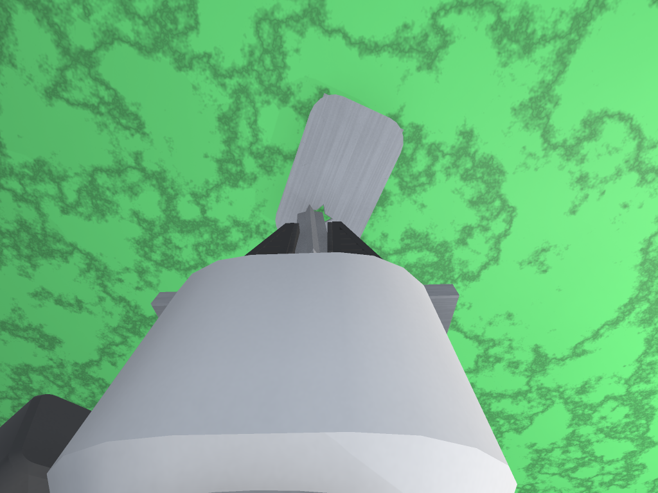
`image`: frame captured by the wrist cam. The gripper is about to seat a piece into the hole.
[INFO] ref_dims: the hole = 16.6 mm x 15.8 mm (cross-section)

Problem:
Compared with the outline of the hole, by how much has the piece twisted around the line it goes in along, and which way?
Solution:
Anticlockwise, 23.9°.

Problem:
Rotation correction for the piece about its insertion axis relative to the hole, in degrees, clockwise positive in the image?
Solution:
+23.9

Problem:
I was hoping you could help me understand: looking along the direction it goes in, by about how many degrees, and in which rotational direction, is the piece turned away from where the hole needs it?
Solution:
23.9° counterclockwise

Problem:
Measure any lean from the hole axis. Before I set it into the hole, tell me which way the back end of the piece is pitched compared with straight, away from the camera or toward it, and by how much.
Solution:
Away from the camera by 1.7°

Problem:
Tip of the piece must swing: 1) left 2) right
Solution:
2

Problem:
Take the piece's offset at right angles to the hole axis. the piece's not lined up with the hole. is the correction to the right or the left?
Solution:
to the right

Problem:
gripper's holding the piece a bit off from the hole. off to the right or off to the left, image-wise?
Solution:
to the left

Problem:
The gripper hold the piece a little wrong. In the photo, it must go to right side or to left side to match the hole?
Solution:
Right side
